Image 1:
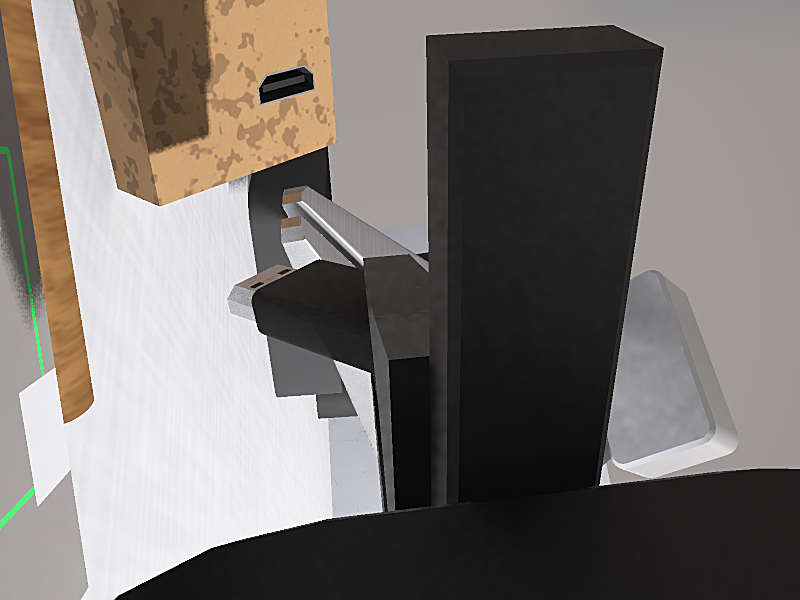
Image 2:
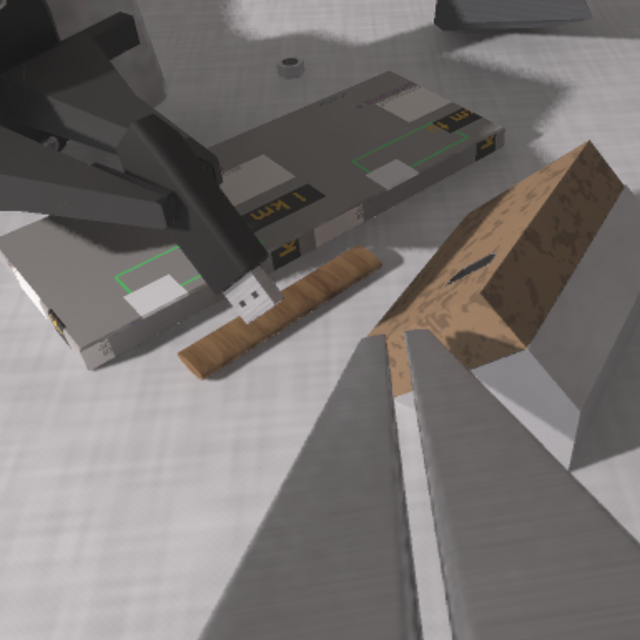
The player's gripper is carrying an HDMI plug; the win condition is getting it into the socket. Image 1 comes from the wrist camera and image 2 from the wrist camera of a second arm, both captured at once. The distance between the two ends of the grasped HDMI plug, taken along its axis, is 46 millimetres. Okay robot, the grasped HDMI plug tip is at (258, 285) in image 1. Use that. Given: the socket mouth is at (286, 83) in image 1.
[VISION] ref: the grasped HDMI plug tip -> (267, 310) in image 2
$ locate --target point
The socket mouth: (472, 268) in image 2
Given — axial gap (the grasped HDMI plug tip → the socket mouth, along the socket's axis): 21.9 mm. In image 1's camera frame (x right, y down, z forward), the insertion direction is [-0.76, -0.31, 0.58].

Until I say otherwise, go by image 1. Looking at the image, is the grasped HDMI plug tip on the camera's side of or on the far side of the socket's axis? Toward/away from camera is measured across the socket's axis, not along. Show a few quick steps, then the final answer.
Image 1: leading end at (258, 285), socket at (286, 83)
Image 2: leading end at (267, 310), socket at (472, 268)
Let g be the gap along the axis, d the offset away from image 1's camera, and s the offset downward in image 1
s ≈ 37.9 mm
In image 1 it looks 0.6 mm out along the axis: 0.67 g + 0.73 d - 0.14 s = 0.6
In image 2 it looks 21.7 mm out along the axis: 0.97 g - 0.22 d - 0.06 s = 21.7
Solving: g = 22.0 mm, d = -12.1 mm
Answer: Camera's side
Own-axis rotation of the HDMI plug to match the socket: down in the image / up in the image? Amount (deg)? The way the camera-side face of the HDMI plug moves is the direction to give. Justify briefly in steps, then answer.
Across its leading end, its midline runs from (255, 274) to (261, 297)
Matched to the socket, that would run from (255, 274) to (261, 297)
So it's rolled about 0°
Answer: 0°
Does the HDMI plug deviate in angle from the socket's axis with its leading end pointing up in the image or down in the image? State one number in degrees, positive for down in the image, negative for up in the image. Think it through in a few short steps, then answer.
Leading end at (258, 285)
20 mm back along its center line: (335, 308)
If it were straight, that would be at (337, 322)
The difference has a component of 13.8 px up in the image
At about 6.12 px/mm, that's 13.8 / 6.12 = 2.3 mm
Its tail end leans asin(2.3 / 20) = 7° that way, so its leading end points down in the image
Answer: +7
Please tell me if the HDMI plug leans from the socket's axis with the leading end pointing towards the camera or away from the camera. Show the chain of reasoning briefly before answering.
Leading end at (258, 285)
20 mm back along its center line: (335, 308)
If it were straight, that would be at (337, 322)
The difference has a component of 5.6 px towards the camera
At about 4.05 px/mm, that's 5.6 / 4.05 = 1.4 mm
Its tail end leans asin(1.4 / 20) = 4° that way, so its leading end points away from the camera
Answer: Away
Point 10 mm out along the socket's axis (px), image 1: (320, 91)
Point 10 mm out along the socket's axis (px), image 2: (442, 233)
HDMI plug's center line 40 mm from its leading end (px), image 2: (153, 157)
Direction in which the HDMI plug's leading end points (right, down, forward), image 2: [0.58, 0.81, 0.14]
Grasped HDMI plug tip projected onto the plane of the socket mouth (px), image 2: (334, 381)
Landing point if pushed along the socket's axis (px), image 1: (186, 252)
